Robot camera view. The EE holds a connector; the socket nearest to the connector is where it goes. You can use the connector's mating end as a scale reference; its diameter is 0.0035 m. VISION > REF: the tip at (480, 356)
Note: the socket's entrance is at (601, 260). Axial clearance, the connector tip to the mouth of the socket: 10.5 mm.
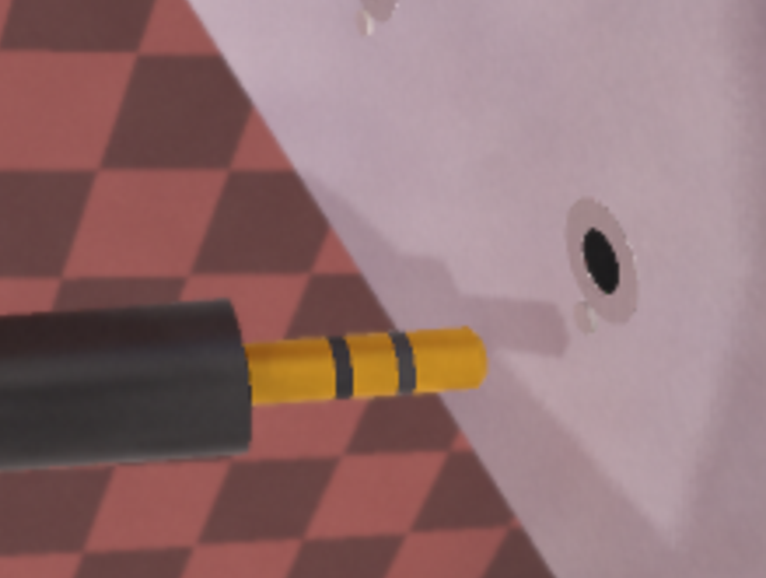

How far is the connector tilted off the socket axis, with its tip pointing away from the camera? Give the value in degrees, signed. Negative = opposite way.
-8

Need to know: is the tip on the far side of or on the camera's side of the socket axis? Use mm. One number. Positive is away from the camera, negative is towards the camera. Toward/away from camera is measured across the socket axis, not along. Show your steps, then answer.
Tip at (480, 356), socket at (601, 260)
Gap along the axis ≈ 10.5 mm
Pushed straight in, it lands at (647, 320)
Its miss has a component of 26.0 px towards the camera
Scale that way ≈ 8.46 px/mm
Offset = 26.0 / 8.46 = 3.1 mm
=> -3.1

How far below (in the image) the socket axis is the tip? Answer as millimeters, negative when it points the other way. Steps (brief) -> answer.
Tip at (480, 356), socket at (601, 260)
Gap along the axis ≈ 10.5 mm
Pushed straight in, it lands at (647, 320)
Its miss has a component of 68.1 px down in the image
Scale that way ≈ 17.74 px/mm
Offset = 68.1 / 17.74 = 3.8 mm
=> 3.8

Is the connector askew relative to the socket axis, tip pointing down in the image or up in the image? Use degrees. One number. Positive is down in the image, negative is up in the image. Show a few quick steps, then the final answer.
Tip at (480, 356)
20 mm back along its center line: (131, 382)
If it were straight, that would be at (149, 429)
The difference has a component of 49.3 px up in the image
At about 18.45 px/mm, that's 49.3 / 18.45 = 2.7 mm
Its tail end leans asin(2.7 / 20) = 8° that way, so its tip points down in the image
=> 8
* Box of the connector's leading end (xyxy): [474, 335, 487, 378]
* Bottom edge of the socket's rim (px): (611, 293)
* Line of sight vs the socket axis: 62°
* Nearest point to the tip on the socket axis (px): (439, 295)
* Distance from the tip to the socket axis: 4.9 mm
